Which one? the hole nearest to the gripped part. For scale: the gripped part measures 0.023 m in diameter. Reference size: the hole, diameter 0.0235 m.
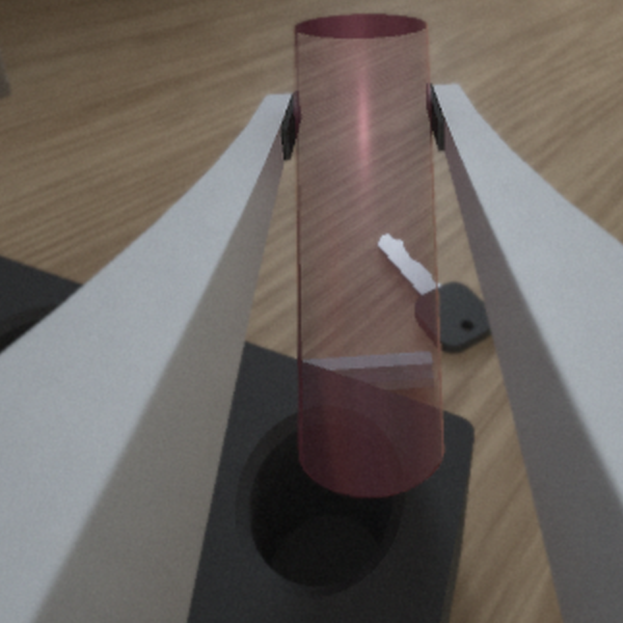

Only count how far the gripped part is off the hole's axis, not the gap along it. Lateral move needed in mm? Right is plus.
-8 mm

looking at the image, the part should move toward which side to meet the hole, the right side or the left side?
the left side

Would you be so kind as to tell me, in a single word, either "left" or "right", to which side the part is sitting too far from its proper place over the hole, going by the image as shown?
right

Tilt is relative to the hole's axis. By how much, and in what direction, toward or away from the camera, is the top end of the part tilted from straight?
29° away from the camera

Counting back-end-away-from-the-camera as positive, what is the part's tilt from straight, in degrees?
29 degrees
